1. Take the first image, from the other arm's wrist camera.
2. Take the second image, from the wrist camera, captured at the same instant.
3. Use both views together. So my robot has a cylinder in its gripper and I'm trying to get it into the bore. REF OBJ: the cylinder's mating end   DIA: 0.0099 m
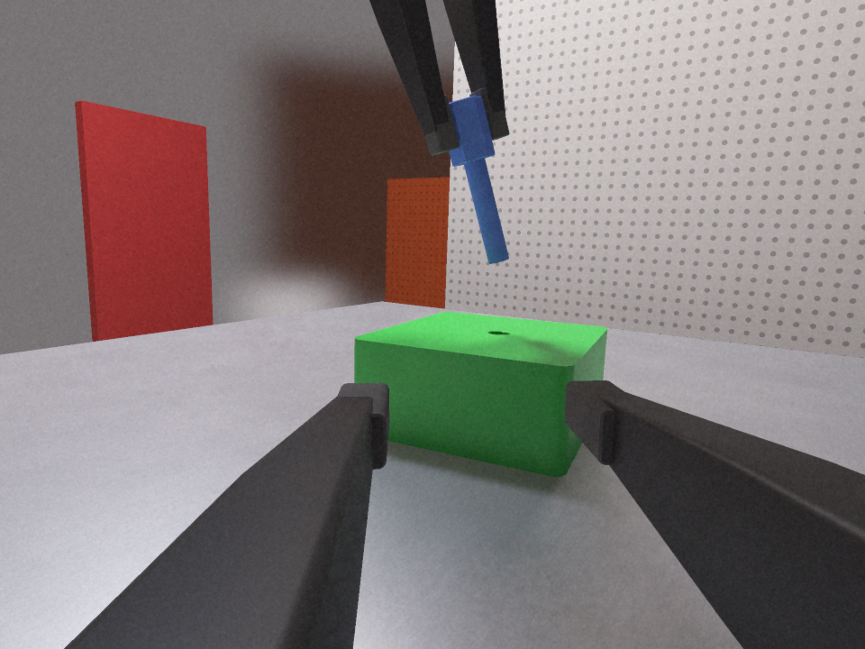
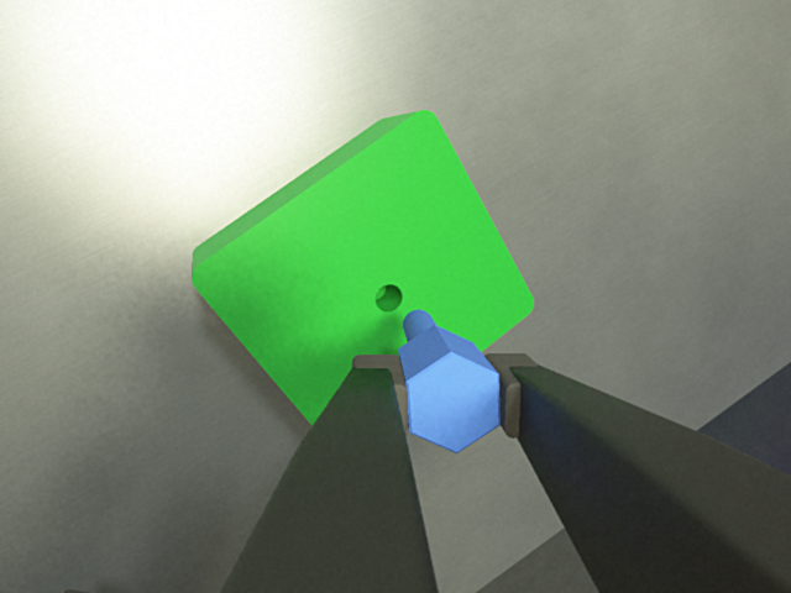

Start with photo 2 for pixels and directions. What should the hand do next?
Tilt the cylinder's back end 17° right and 6° down in the image, pivoting on its tip. Move the cylinder 2.4 mm right. Then push it straight in.
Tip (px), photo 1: (498, 260)
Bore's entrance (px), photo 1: (499, 332)
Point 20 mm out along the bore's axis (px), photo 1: (501, 291)
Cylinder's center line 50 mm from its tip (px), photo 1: (472, 154)
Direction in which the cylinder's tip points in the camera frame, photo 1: [0.27, 0.94, 0.23]
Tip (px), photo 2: (418, 324)
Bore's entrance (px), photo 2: (389, 298)
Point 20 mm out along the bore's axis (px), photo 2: (408, 312)
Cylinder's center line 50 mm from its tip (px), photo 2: (438, 369)
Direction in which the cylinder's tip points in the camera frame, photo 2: [-0.05, -0.15, 0.99]
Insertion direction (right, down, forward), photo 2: [-0.34, -0.24, 0.91]
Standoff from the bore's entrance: 34.7 mm
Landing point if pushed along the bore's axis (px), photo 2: (383, 298)
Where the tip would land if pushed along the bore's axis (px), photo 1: (495, 333)
